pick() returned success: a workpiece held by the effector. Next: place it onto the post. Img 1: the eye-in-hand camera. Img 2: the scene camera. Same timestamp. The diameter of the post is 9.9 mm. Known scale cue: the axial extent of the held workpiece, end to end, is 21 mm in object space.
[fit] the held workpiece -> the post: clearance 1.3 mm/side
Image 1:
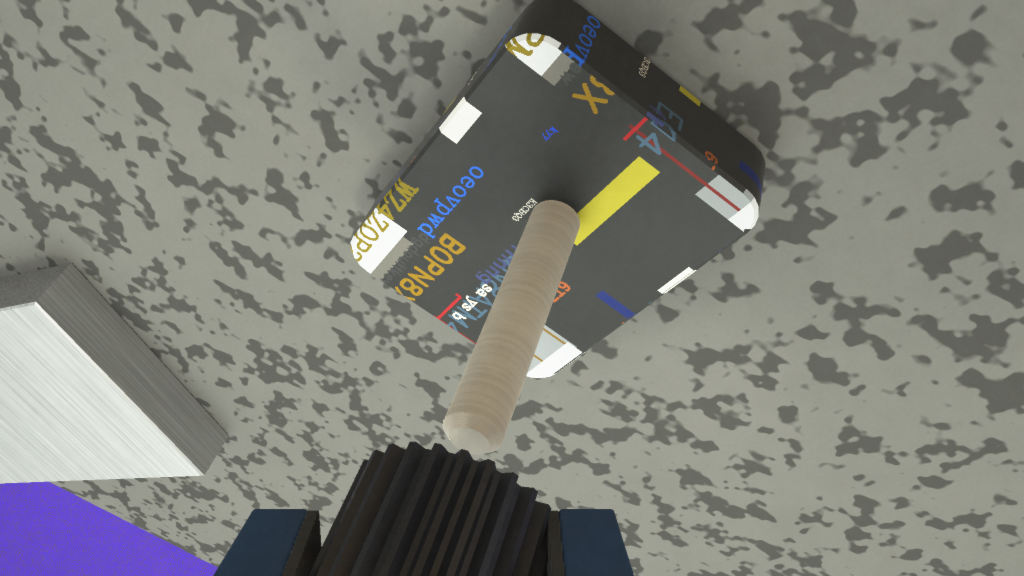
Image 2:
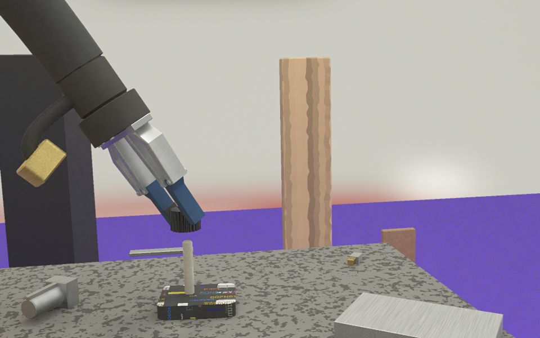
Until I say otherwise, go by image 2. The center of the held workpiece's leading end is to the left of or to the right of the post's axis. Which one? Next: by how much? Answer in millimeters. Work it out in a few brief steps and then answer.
Leading end at (185, 229), post at (187, 240)
Gap along the axis ≈ 11.8 mm
Pushed straight on, it lands at (186, 240)
Its miss has a component of 1.0 px to the left
Scale that way ≈ 1.0 px/mm
Offset = 1.0 / 1.0 = 1.0 mm
Answer: 1.0 mm left

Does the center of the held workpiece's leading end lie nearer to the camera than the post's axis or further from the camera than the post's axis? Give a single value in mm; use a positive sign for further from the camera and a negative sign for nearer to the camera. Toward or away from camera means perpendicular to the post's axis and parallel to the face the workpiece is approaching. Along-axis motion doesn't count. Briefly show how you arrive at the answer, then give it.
Image 2: leading end at (185, 229), post at (187, 240)
Image 1: leading end at (457, 508), post at (469, 441)
Let g be the gap along the axis, d the offset away from image 2's camera, and s the offset to the right in image 2
s ≈ -1.0 mm
In image 2 it looks 11.9 mm out along the axis: 0.96 g + 0.26 d = 11.9
In image 1 it looks 1.9 mm across the axis (right is positive): 0.97 d - 0.23 s = 1.9
Solving: g = 11.9 mm, d = 1.7 mm
Answer: 1.7
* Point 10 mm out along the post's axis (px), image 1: (448, 494)
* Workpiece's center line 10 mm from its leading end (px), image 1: (434, 568)
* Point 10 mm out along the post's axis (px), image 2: (186, 231)
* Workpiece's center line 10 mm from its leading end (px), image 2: (185, 219)
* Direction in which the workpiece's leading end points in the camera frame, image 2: [0.02, 0.99, 0.15]
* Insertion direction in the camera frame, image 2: [0.02, 0.99, 0.15]
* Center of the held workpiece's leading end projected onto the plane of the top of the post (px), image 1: (481, 443)

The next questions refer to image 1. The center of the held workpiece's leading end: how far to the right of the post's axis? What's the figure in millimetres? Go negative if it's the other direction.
1.9

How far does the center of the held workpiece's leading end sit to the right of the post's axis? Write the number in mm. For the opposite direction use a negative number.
1.9
